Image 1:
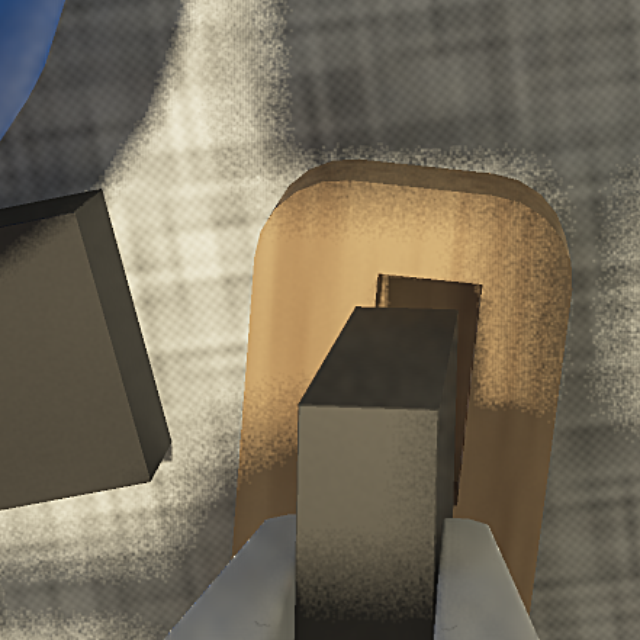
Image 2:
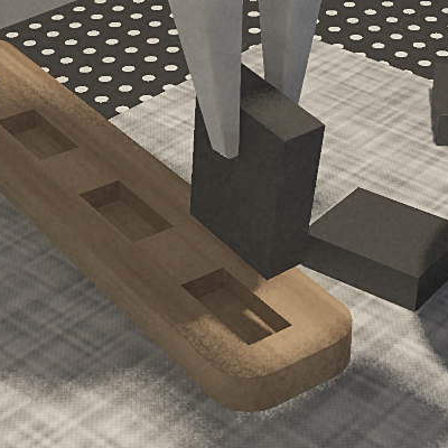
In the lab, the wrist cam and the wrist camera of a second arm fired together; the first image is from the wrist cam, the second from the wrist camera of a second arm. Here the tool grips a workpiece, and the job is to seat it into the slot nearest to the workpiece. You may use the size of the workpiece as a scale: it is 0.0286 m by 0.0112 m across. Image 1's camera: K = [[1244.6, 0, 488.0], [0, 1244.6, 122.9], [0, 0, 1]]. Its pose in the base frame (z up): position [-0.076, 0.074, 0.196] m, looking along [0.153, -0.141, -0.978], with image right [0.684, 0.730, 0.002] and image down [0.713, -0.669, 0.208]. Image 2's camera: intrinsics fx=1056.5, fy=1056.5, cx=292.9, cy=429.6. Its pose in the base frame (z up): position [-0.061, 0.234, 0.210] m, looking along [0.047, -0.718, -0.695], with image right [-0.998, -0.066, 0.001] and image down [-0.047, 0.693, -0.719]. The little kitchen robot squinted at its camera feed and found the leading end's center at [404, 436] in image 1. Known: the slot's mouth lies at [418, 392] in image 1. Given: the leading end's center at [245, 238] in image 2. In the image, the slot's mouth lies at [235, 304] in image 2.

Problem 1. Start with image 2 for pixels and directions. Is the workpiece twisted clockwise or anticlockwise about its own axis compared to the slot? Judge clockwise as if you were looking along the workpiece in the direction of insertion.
Anticlockwise
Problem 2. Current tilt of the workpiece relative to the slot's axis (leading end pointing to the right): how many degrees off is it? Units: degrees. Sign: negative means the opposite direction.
-6.2
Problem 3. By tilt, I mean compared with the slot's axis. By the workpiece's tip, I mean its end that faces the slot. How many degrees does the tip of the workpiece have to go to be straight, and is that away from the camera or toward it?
5.8°, toward the camera
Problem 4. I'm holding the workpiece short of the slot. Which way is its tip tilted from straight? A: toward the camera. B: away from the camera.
B
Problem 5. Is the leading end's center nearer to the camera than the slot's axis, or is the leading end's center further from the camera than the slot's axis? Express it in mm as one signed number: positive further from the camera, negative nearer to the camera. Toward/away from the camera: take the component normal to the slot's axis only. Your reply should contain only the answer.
-3
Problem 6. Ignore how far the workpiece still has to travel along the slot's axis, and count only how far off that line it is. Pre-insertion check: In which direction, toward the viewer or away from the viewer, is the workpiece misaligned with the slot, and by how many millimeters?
Toward the viewer, 3 mm
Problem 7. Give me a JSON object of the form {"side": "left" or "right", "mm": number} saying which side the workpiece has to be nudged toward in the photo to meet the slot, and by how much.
{"side": "left", "mm": 3}
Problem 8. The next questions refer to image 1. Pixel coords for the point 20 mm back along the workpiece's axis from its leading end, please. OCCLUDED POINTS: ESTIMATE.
[386, 503]
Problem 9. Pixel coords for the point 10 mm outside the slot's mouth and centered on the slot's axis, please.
[413, 426]
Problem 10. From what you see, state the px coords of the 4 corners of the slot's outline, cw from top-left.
[378, 273], [482, 284], [457, 505], [356, 495]
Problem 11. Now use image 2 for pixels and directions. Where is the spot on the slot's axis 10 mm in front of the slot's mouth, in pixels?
[233, 272]
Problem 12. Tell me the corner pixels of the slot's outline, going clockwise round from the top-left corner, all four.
[180, 285], [222, 267], [292, 325], [248, 345]
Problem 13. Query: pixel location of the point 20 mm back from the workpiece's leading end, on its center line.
[253, 167]
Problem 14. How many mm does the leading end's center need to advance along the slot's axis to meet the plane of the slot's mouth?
22 mm
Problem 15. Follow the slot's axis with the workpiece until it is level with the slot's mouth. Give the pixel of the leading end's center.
[248, 312]
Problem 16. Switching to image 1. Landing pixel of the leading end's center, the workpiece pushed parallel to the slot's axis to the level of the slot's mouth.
[415, 357]
